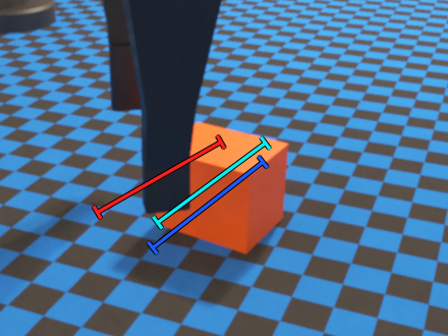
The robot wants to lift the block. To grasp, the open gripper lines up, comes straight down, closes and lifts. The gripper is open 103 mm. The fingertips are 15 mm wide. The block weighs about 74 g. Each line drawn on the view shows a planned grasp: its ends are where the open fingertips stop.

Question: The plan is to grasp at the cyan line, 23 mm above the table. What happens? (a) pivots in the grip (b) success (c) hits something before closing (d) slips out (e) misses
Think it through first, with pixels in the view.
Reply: Open fingertips: (157, 222) and (265, 142)
Way in: clear.
The fingers overlap it by 18 mm from their tips.
Width at the pads: 39 mm
Once gripped, the pads press on it head-on.
Weight: about 74 g
Center of mass: (220, 184), 2 mm horizontally from the middle of where it's gripped
The pads can hold that.
Answer: b
